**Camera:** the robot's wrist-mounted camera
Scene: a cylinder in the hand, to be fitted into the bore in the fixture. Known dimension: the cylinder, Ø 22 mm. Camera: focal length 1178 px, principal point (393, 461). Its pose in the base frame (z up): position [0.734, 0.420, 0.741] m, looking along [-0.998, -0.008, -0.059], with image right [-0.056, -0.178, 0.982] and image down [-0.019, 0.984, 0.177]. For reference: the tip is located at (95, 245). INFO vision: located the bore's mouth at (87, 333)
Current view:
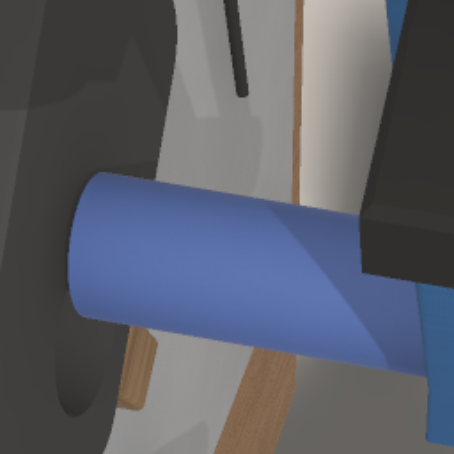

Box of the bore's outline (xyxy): [54, 248, 116, 416]
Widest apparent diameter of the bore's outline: 171 px
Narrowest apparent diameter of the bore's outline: 57 px
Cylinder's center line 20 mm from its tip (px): (224, 267)
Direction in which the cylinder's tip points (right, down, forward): [-0.98, -0.18, 0.06]
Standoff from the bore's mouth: 2.0 mm
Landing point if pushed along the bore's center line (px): (82, 243)
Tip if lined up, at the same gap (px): (100, 335)
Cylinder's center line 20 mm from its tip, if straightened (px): (224, 267)
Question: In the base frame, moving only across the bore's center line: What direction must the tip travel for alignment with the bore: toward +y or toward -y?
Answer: +y
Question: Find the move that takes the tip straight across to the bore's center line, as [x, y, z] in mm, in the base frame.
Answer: [-9.8, 12.6, 0.0]
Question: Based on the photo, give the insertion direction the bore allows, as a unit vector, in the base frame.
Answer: [0.00, 0.00, -1.00]
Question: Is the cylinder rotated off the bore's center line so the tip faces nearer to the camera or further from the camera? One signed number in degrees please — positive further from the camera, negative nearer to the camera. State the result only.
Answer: 0
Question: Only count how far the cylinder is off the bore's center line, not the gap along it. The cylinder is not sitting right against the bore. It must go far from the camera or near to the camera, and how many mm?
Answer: Far from the camera, by 8.4 mm.
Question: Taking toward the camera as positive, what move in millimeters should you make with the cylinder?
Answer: -8.4 mm
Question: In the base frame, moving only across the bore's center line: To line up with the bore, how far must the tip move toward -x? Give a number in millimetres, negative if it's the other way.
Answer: 9.8
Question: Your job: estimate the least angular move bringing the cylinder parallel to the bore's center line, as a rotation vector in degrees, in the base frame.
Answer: [0, 0, 0]
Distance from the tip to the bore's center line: 16.0 mm
